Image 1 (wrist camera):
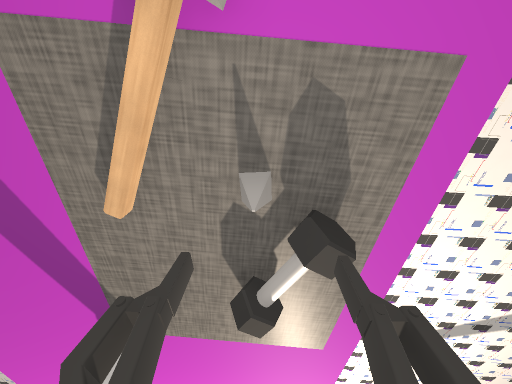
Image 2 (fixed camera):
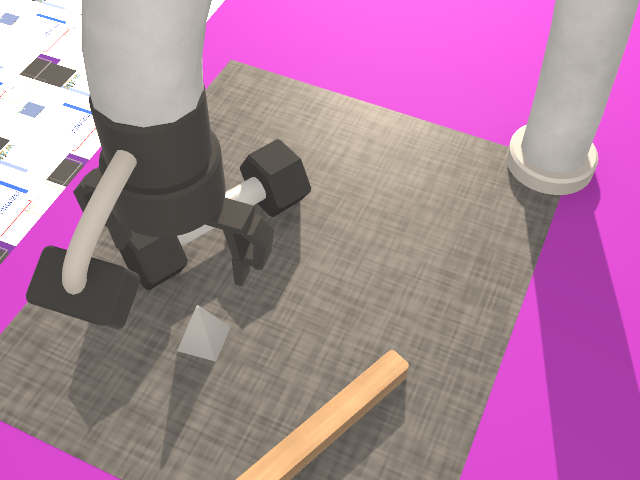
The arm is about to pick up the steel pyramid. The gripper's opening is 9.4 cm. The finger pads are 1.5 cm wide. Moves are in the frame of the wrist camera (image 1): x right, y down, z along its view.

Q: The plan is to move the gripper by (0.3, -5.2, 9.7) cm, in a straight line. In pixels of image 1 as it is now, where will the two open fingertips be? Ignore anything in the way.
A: (222, 186) and (302, 187)

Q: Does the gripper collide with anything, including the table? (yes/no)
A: yes

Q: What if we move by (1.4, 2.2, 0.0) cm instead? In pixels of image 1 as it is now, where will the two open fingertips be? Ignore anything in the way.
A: (213, 293) and (358, 297)

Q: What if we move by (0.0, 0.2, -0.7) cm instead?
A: (188, 268) and (340, 272)

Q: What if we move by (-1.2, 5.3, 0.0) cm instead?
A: (173, 340) and (316, 346)

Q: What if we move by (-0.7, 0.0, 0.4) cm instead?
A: (184, 258) and (322, 261)

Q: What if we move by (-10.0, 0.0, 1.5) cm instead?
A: (65, 253) and (188, 256)

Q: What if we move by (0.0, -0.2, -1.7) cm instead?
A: (182, 268) and (348, 272)

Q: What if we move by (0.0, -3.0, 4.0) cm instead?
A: (207, 209) and (315, 211)
